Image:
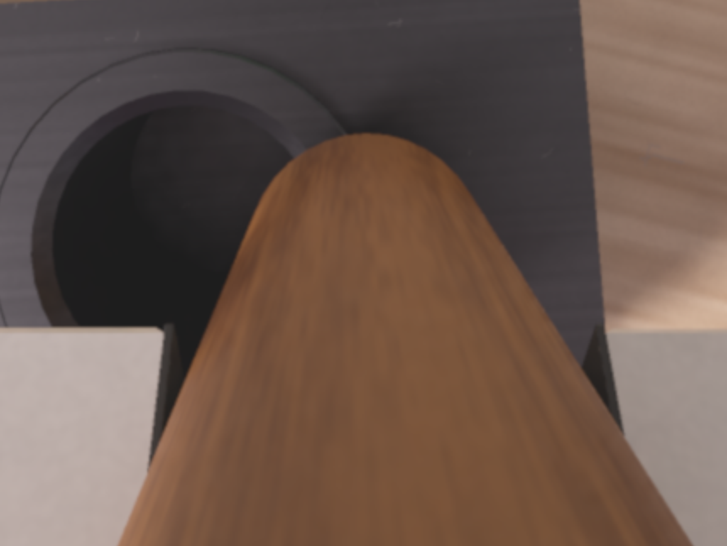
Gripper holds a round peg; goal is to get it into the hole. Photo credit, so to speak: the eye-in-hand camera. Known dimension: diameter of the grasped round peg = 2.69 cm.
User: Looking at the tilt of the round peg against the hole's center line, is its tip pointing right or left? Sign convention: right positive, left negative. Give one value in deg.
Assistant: 1
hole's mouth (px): (185, 245)
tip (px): (367, 254)
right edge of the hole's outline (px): (321, 244)
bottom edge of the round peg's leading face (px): (367, 377)
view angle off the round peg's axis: 13°

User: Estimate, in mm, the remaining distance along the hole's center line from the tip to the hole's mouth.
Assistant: Hard to tell from nearly end-on: probably 0 to 14 mm. A side view would help.
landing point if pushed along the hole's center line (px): (365, 241)
